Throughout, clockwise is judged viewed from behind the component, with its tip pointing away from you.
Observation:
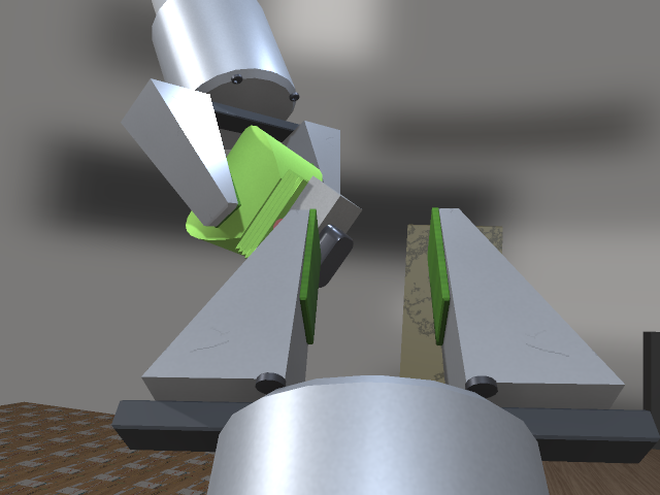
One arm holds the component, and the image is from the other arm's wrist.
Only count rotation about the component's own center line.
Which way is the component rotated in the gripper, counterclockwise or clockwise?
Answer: Counterclockwise
